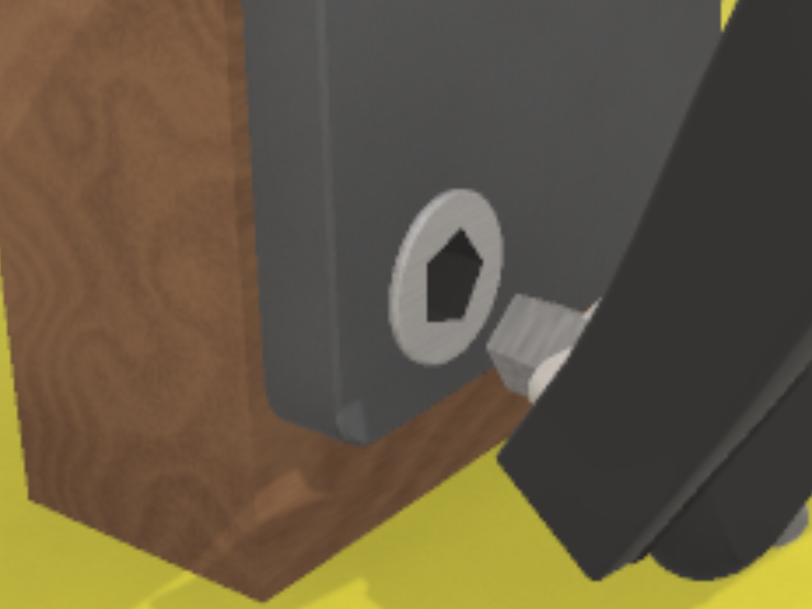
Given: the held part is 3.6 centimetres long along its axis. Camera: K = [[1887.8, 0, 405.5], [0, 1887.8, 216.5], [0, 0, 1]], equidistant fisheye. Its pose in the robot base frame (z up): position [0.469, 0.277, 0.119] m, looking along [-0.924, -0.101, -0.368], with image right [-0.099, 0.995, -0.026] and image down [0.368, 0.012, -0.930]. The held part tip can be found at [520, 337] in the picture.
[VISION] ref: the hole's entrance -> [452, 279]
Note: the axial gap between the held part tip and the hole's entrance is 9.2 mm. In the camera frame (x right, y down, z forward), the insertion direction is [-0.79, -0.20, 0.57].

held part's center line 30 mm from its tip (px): [736, 425]
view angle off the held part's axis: 52°
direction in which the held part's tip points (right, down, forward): [-0.68, -0.26, 0.68]
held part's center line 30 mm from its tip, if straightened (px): [761, 407]
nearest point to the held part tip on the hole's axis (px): [520, 298]
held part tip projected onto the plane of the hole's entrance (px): [452, 318]
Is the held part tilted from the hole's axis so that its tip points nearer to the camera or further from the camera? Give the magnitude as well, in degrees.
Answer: further, 8°
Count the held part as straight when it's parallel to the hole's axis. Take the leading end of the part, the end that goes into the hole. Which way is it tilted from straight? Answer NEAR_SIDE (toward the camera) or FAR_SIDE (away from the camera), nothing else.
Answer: FAR_SIDE
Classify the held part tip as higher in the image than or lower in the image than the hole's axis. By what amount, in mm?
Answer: lower, 4.2 mm
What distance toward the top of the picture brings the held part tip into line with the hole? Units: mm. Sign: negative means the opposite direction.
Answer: 4.2
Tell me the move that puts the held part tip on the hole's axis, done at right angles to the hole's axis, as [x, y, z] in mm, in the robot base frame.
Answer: [-0.1, 0.1, 4.7]
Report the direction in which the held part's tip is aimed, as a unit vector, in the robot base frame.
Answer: [-0.66, -0.75, 0.01]
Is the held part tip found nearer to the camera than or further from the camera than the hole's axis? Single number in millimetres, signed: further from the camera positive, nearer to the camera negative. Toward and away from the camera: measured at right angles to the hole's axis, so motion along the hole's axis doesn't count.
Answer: 2.2
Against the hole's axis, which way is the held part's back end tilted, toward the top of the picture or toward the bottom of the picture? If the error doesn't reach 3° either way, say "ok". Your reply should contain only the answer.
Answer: down
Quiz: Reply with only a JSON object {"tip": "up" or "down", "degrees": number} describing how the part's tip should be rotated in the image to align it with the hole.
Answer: {"tip": "down", "degrees": 5}
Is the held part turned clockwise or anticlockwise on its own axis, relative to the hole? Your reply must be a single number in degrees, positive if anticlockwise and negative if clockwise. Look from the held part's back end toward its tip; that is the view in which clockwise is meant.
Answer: 27
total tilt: 9°
